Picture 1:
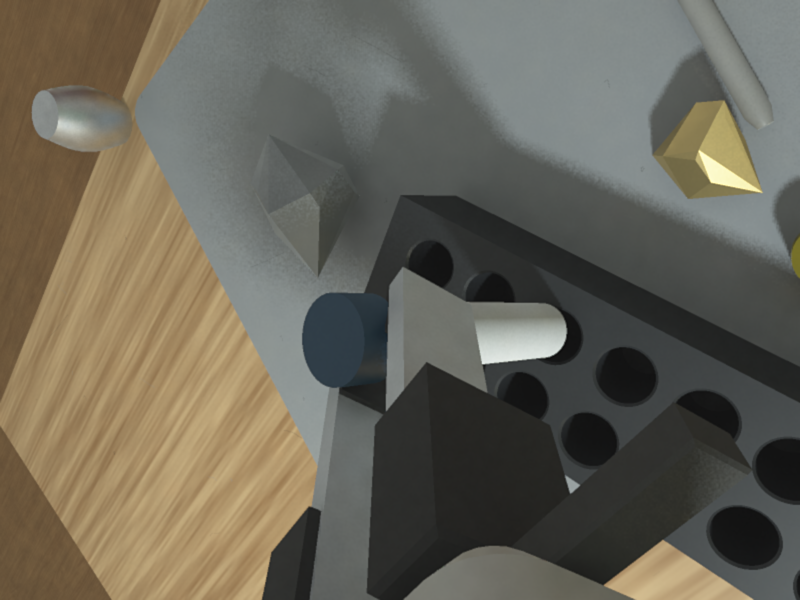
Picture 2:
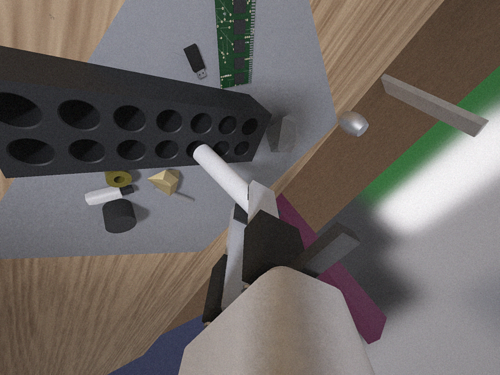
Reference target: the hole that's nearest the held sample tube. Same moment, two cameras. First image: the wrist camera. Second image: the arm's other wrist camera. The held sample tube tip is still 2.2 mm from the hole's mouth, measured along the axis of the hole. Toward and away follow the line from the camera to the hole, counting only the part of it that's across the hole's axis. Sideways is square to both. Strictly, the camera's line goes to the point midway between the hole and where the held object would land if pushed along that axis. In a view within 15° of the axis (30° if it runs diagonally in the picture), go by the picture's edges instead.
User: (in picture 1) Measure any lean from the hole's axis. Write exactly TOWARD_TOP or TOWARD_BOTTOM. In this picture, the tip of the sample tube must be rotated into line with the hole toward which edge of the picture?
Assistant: TOWARD_TOP

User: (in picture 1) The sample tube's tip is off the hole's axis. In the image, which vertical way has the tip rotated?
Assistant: Down

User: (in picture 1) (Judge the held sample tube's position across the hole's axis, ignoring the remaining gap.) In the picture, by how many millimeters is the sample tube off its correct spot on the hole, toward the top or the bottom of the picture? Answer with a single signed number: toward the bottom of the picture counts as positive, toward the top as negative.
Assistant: -3 mm

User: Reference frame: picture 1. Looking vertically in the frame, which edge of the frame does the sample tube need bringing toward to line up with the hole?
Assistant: The bottom edge

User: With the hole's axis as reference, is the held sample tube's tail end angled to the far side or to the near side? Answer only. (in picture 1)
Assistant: far side

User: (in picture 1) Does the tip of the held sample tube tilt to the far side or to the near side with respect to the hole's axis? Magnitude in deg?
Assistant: 6° to the near side

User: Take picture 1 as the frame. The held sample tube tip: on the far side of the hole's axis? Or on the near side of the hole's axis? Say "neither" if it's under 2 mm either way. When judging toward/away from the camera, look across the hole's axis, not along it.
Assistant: neither

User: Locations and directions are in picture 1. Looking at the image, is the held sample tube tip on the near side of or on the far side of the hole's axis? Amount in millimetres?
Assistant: 1 mm to the far side

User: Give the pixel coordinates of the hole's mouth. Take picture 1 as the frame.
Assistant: (553, 335)

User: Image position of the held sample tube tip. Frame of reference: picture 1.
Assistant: (543, 330)

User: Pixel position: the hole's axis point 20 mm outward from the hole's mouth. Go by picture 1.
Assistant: (533, 347)

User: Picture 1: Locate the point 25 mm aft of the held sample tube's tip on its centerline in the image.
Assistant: (501, 332)

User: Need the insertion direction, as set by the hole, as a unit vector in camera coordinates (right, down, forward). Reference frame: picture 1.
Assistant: [0.52, -0.14, 0.85]

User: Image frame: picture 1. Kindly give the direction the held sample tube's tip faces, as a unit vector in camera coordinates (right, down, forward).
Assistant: [0.68, 0.01, 0.73]

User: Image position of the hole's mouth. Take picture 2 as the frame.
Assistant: (196, 149)

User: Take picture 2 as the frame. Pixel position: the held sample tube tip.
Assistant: (200, 151)

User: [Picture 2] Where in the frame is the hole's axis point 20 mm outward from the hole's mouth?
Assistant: (205, 163)

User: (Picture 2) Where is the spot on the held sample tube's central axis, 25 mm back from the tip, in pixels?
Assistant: (217, 168)

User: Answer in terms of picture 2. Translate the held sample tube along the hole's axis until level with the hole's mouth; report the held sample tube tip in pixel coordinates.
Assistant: (199, 150)

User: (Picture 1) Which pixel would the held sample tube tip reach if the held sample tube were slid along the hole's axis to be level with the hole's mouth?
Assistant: (545, 329)

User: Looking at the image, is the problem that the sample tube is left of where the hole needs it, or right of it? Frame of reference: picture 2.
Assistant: It's right of it.
